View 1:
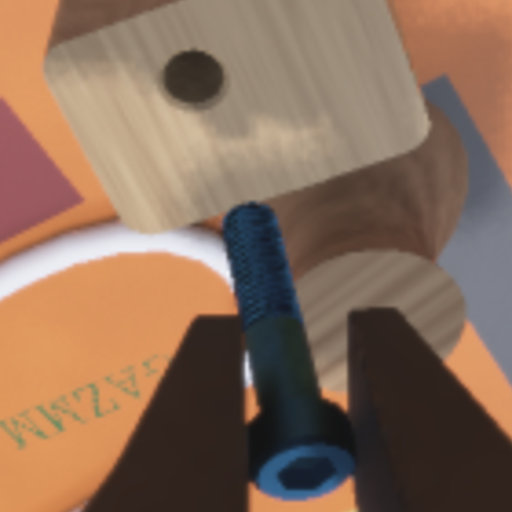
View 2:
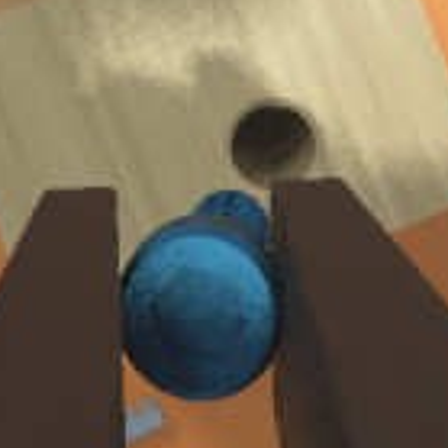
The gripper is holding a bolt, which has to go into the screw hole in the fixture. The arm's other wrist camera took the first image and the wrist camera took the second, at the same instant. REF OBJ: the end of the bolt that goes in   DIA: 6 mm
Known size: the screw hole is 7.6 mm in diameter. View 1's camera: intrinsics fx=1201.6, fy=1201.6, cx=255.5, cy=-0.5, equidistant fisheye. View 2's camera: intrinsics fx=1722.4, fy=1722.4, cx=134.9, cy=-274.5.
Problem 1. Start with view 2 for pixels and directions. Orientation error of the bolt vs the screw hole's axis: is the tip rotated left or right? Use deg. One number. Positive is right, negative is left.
+7
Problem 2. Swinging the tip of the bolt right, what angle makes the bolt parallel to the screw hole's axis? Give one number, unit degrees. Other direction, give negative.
-7
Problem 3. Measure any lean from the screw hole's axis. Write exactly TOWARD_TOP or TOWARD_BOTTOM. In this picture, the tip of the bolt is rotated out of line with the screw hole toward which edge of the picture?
TOWARD_BOTTOM
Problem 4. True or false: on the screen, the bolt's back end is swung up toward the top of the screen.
True
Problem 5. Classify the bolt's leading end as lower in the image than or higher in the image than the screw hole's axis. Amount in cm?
0.0 cm
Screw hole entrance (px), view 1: (193, 80)
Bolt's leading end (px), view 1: (249, 221)
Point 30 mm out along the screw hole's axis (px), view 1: (189, 229)
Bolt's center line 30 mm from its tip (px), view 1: (302, 458)
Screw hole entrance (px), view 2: (274, 149)
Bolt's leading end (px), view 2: (229, 230)
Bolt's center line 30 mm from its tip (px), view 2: (200, 308)
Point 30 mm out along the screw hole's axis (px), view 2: (314, 231)
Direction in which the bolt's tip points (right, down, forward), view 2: [0.11, 0.15, 0.98]
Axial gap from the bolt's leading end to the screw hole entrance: 2.9 cm
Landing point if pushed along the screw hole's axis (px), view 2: (206, 151)
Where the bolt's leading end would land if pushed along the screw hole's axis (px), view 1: (242, 79)
